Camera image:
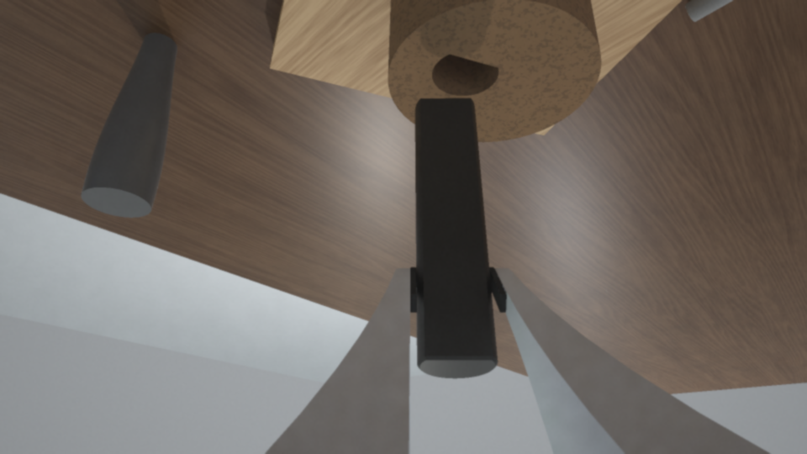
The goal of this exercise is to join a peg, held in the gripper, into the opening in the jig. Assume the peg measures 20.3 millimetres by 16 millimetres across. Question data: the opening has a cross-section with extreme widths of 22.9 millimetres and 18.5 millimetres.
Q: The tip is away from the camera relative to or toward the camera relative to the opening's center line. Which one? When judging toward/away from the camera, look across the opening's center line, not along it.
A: away

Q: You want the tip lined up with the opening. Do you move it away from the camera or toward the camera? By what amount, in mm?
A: toward, 2.8 mm

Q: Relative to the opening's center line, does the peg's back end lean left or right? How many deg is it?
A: right, 1°

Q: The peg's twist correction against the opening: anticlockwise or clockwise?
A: The twist correction is clockwise.

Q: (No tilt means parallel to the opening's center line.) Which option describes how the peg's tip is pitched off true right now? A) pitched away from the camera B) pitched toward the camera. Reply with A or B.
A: A

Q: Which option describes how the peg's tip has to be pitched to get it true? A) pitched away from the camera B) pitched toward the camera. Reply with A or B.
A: B
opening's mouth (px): (465, 74)
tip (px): (444, 109)
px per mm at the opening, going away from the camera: 2.0
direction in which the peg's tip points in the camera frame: [0.00, -0.84, 0.55]
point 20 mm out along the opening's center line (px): (467, 122)
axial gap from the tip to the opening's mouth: 12.1 mm
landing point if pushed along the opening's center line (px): (444, 81)
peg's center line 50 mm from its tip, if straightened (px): (447, 244)
